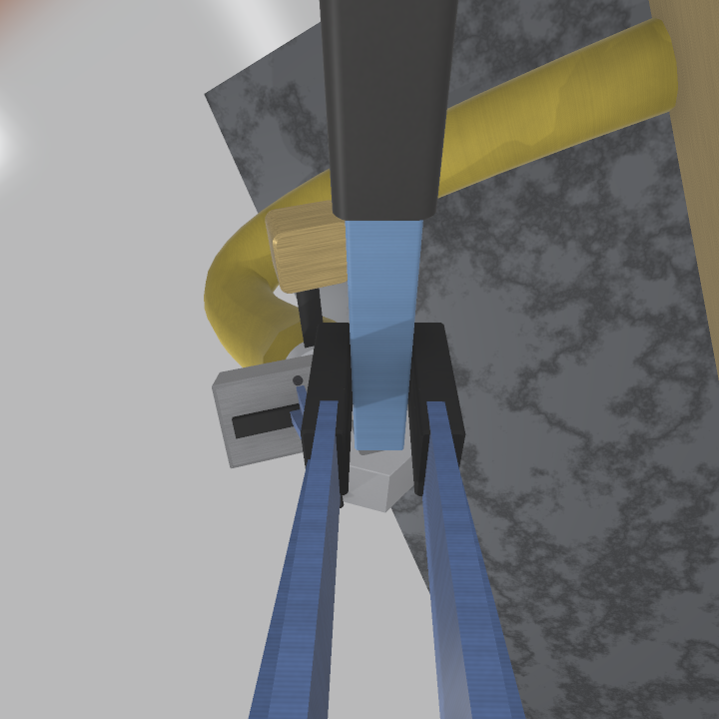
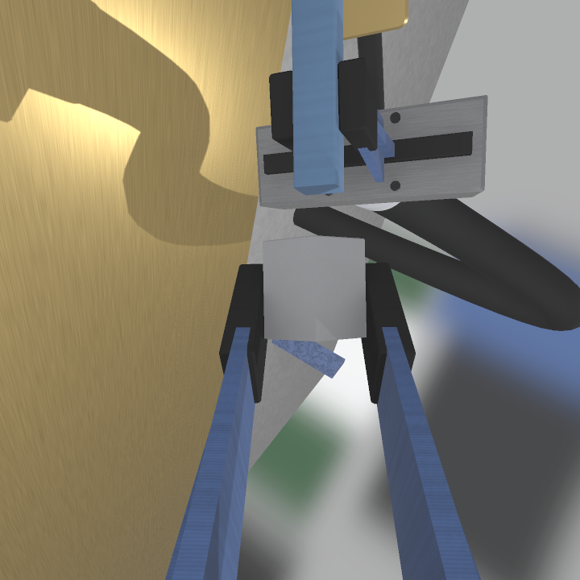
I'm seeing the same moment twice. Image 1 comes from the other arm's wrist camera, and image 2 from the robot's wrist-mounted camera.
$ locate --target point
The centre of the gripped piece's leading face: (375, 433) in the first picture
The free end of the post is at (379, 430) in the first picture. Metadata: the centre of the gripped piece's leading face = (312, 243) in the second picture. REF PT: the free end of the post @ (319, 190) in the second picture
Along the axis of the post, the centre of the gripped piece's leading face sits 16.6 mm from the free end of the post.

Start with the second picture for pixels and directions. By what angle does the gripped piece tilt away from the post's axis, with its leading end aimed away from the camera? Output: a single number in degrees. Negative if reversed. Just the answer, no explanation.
4
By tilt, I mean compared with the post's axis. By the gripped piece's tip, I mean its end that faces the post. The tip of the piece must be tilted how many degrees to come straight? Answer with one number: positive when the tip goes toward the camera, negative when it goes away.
+4°
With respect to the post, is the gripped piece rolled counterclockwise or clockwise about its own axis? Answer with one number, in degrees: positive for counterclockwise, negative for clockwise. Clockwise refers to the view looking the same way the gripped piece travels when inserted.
-16
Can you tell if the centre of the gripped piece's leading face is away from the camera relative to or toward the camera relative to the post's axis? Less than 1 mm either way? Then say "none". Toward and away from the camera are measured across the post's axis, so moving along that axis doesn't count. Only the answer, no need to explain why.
Toward
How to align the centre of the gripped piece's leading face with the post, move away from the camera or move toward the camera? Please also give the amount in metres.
Away, 0.0112 m
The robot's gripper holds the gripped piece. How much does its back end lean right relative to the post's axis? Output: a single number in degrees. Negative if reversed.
1
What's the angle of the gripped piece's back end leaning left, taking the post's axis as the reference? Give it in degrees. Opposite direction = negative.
-1
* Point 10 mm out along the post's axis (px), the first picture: (378, 452)
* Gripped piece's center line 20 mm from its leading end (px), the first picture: (373, 465)
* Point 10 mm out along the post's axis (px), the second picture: (319, 223)
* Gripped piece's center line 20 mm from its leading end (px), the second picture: (314, 316)
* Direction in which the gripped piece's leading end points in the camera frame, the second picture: [-0.02, -1.00, 0.01]
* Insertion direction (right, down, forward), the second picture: [-0.01, -1.00, -0.06]
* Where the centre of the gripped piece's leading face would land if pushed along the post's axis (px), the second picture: (312, 181)
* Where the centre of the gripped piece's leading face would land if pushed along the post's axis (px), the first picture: (375, 397)
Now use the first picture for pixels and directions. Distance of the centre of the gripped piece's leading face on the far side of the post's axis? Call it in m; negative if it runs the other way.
0.0113
